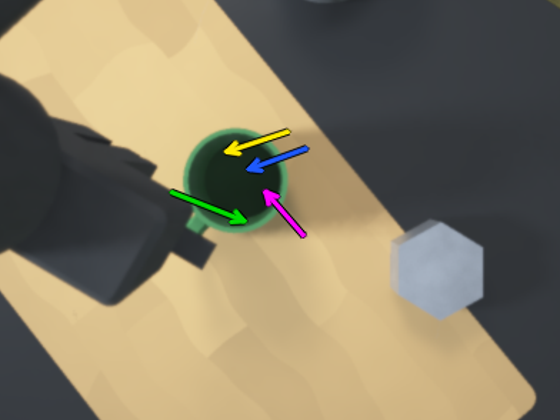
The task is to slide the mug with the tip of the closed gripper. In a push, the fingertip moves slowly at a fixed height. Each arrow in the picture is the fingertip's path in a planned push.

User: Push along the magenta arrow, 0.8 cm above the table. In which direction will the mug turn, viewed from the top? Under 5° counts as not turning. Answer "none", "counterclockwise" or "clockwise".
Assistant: counterclockwise
